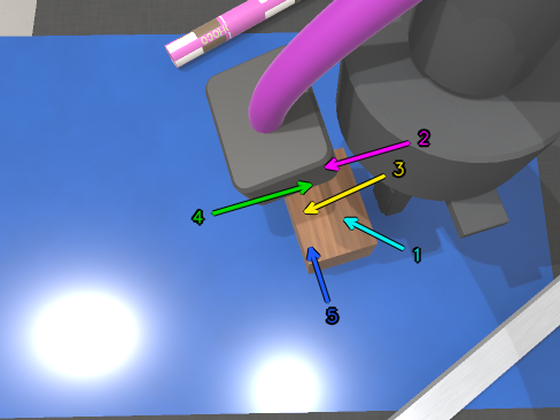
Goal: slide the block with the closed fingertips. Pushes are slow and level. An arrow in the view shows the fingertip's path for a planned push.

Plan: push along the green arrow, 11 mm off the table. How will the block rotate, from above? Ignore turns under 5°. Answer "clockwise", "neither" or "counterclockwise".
clockwise

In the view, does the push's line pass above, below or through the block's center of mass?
Above it

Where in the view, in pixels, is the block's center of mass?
(325, 212)
